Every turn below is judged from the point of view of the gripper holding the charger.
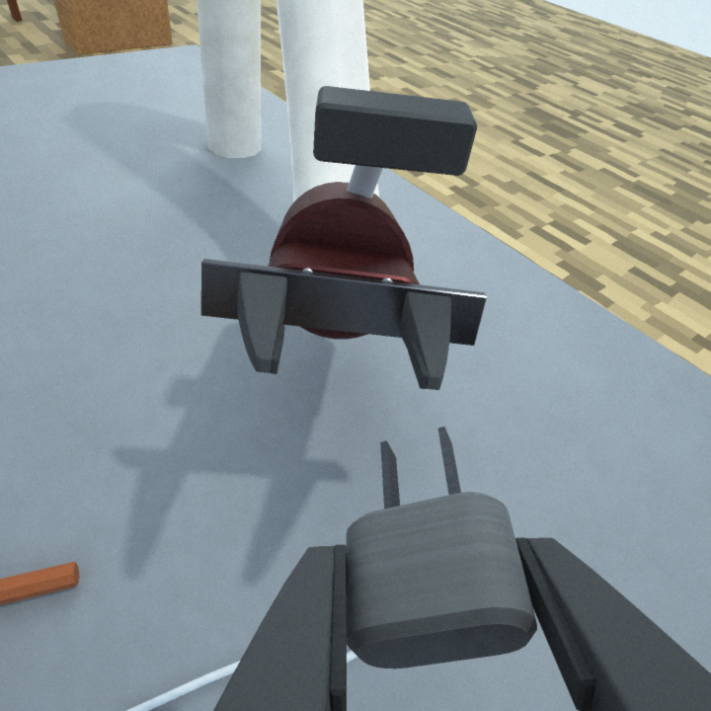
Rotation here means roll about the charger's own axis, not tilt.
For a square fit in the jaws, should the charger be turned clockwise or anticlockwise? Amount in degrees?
clockwise, 19 deg
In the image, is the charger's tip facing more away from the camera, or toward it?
away
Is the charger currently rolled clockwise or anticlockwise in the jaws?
anticlockwise
